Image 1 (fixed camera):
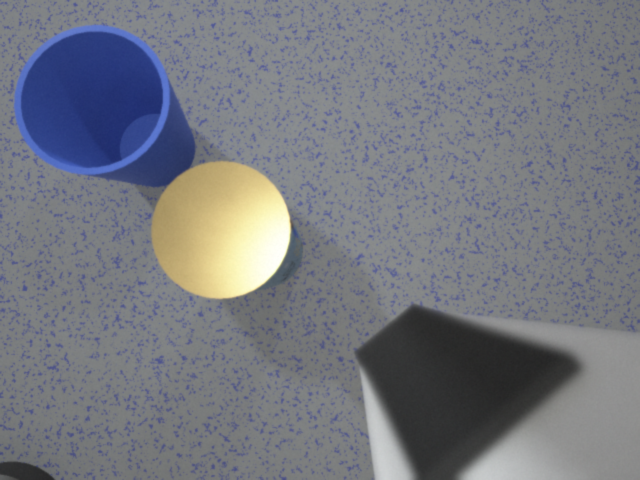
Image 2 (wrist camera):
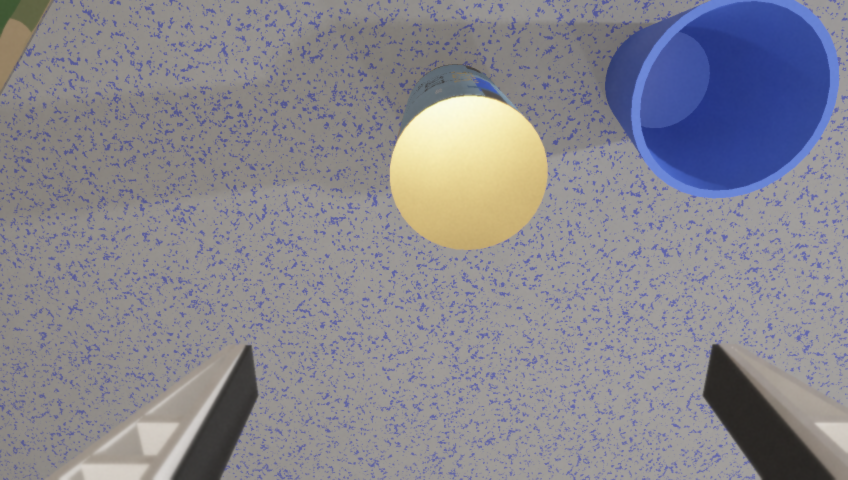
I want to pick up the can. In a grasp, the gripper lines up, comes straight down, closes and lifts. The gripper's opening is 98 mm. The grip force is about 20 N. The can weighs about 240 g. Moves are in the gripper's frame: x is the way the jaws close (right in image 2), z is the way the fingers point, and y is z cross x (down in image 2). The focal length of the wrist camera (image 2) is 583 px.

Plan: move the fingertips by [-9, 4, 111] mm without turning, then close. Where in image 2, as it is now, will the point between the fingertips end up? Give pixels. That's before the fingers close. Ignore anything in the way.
[434, 220]

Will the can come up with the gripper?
No.
